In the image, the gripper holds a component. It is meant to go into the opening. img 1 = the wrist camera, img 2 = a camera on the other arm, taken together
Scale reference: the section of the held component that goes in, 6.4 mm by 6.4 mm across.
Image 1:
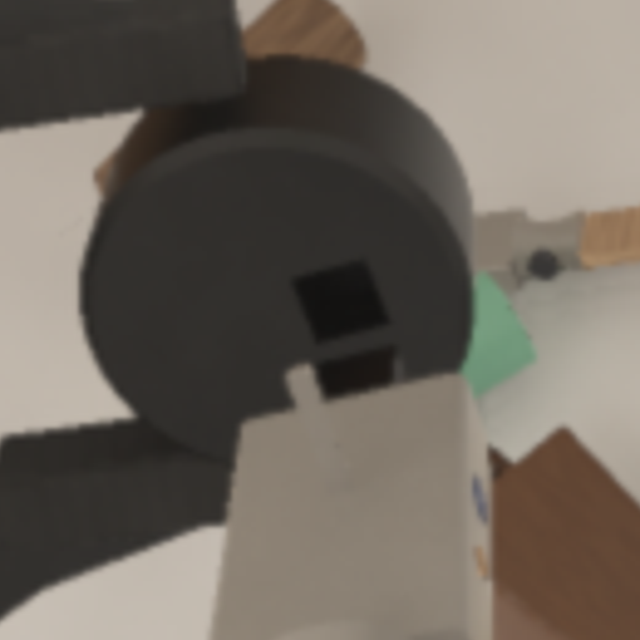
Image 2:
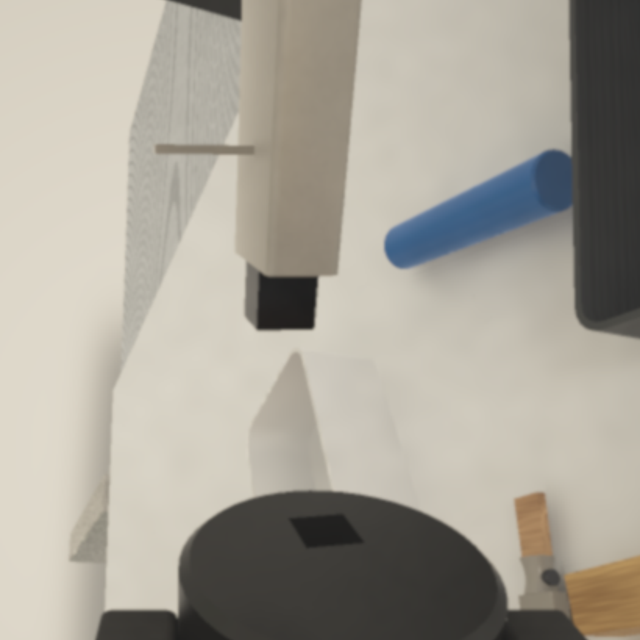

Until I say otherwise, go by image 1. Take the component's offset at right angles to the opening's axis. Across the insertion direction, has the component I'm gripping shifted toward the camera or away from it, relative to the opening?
It has shifted toward the camera.

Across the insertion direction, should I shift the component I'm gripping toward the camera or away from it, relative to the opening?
I should shift it away from the camera.

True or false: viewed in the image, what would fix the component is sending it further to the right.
False
